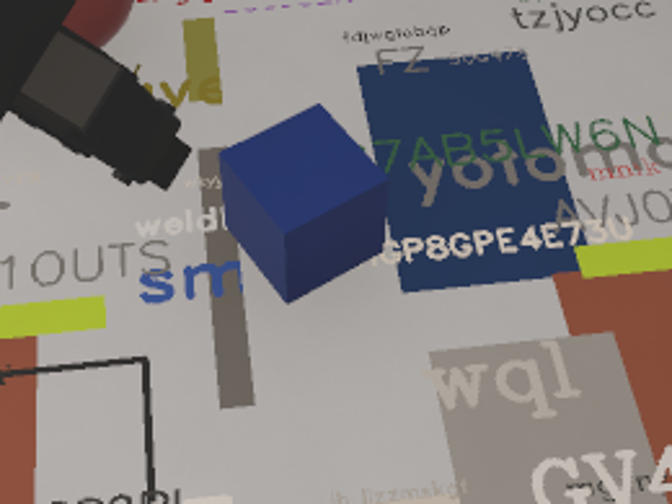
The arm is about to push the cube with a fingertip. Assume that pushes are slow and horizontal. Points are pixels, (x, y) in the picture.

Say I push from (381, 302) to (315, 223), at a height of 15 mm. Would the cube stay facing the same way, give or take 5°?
Yes
